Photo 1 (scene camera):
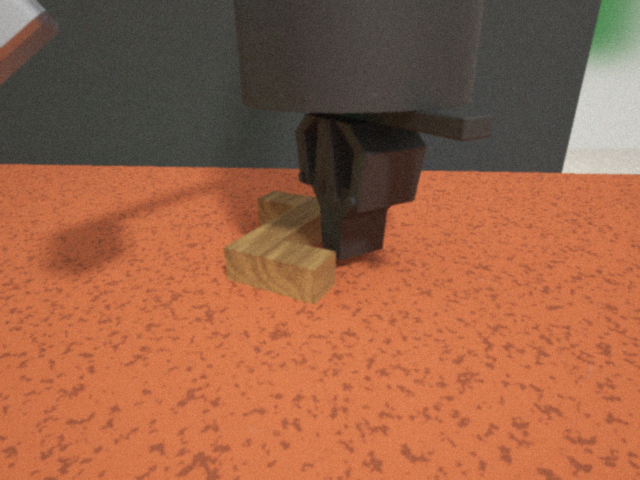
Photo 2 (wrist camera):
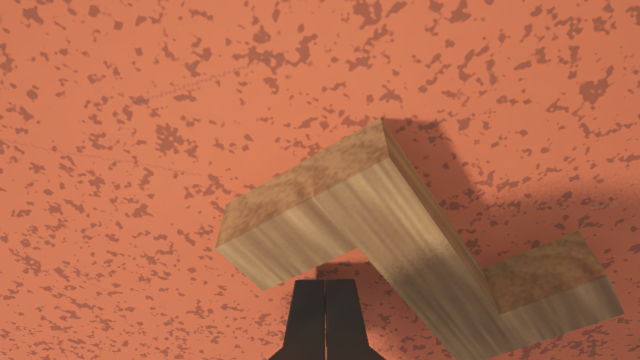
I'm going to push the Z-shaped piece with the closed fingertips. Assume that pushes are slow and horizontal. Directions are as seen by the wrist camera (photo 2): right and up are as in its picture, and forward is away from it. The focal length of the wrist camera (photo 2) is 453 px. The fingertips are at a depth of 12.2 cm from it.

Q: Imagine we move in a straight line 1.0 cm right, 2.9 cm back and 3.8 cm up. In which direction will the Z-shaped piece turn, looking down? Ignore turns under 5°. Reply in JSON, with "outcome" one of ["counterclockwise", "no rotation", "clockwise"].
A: {"outcome": "clockwise"}
